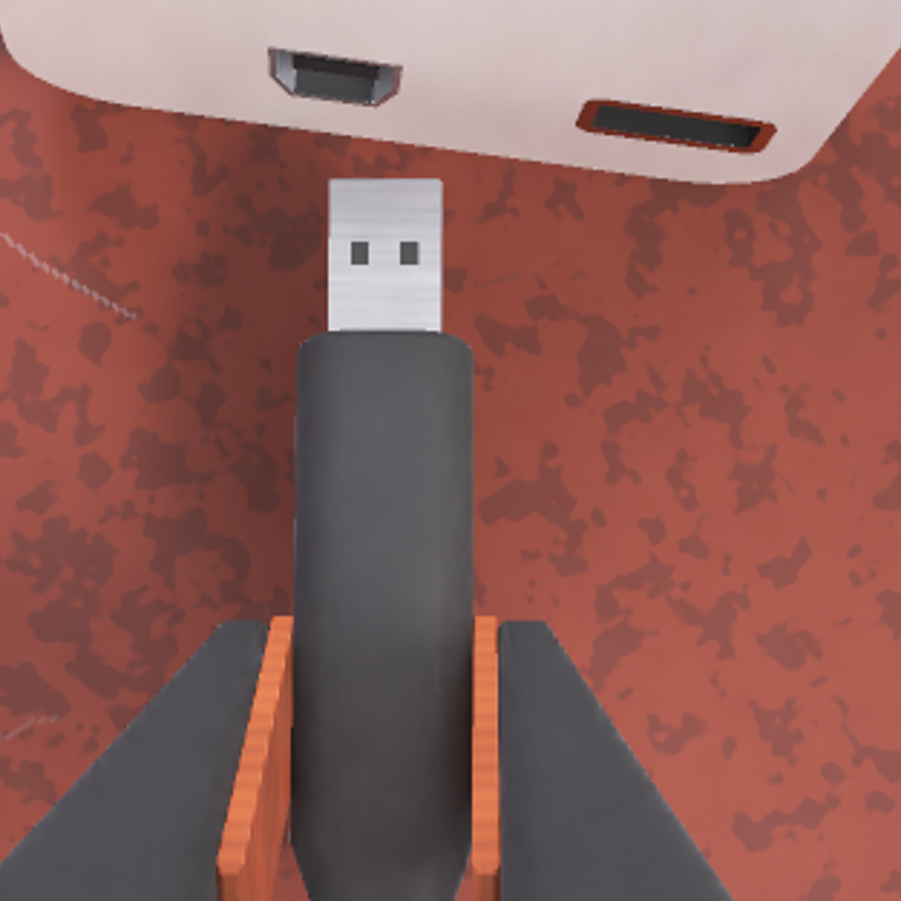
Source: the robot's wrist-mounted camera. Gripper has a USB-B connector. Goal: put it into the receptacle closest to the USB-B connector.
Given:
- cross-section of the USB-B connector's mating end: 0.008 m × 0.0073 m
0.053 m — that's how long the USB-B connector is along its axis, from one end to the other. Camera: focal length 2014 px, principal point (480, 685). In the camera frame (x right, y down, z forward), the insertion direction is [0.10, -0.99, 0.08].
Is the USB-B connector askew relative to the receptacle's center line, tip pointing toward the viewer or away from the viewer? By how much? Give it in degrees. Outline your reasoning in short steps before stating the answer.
If it were straight, the USB-B connector would be seen about 72° from end-on
It's seen about 68° from end-on
Its tail end leans 72 - 68 = 4° toward the viewer, so its tip points away from the viewer
So: Away, 4°
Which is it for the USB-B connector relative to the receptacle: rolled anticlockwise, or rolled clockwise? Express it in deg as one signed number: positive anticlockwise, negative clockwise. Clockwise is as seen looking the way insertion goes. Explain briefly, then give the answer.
Across its tip, its midline runs from (333, 196) to (442, 196)
Matched to the receptacle, that would run from (333, 194) to (441, 199)
So it's rolled about 6° anticlockwise
So: 6
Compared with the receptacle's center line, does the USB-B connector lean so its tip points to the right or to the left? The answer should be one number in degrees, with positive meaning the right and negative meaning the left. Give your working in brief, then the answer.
Tip at (387, 196)
50 mm back along its center line: (382, 879)
If it were straight, that would be at (312, 876)
The difference has a component of 68.7 px to the right
At about 14.16 px/mm, that's 68.7 / 14.16 = 4.9 mm
Its tail end leans asin(4.9 / 50) = 6° that way, so its tip points to the left
So: -6
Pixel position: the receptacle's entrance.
(334, 79)
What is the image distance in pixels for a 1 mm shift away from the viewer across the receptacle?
5.0
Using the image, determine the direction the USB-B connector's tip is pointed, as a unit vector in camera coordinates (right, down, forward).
[0.00, -0.99, 0.15]
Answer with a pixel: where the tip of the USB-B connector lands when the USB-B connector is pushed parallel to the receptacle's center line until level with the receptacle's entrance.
(399, 86)
